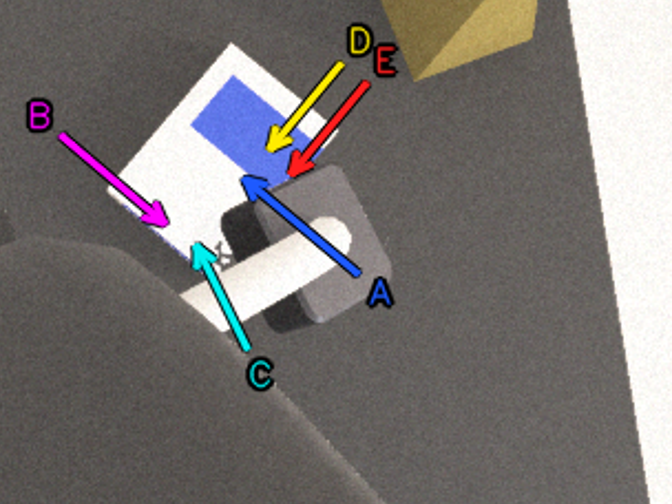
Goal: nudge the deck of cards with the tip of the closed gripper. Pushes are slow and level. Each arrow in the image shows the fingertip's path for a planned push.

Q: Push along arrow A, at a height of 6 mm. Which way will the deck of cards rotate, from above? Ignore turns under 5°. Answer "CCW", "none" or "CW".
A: none
